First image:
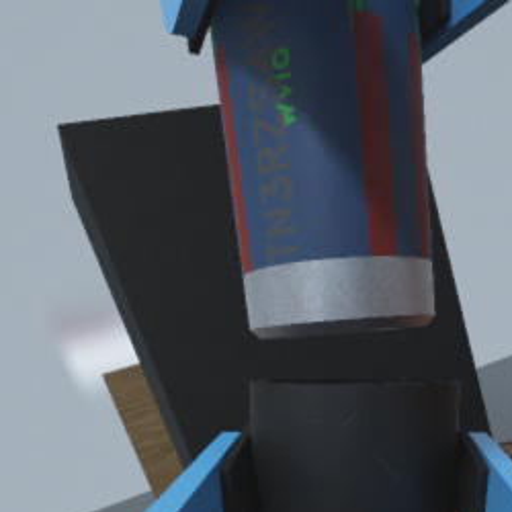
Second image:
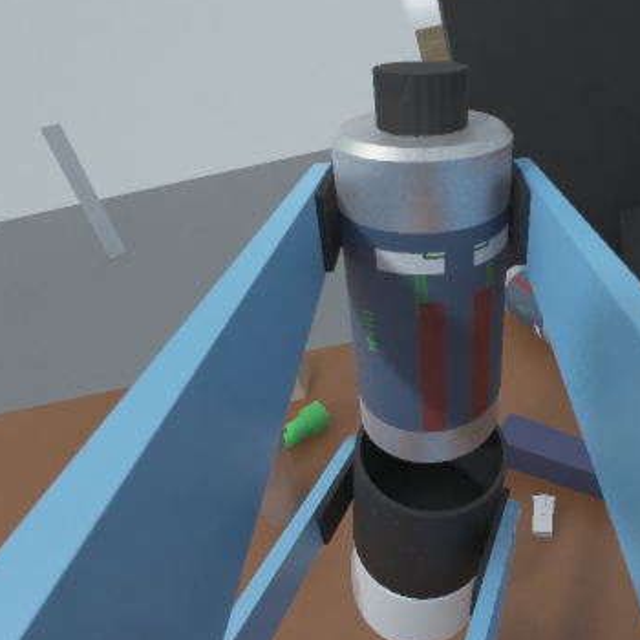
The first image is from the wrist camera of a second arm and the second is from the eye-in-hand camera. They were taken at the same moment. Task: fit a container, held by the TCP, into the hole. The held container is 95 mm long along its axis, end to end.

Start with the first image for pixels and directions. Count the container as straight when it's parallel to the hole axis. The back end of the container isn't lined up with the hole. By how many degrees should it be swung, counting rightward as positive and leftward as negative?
+5°
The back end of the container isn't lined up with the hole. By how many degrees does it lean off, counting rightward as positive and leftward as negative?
-5°
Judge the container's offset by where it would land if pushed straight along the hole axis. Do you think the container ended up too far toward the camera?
No
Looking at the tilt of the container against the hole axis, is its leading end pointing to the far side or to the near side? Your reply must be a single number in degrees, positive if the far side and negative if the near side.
3
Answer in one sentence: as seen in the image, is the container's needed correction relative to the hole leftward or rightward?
Its needed correction is rightward.
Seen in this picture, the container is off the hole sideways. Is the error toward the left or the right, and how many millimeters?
Toward the left, 2.4 mm
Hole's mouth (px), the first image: (355, 381)
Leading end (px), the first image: (344, 332)
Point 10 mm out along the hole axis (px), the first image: (355, 333)
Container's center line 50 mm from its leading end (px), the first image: (319, 67)
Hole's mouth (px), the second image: (432, 444)
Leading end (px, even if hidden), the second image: (430, 408)
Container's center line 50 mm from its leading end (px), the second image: (426, 257)
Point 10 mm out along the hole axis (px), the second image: (435, 419)
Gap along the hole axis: 10.4 mm
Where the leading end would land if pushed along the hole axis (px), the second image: (428, 434)
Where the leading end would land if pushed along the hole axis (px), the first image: (344, 381)
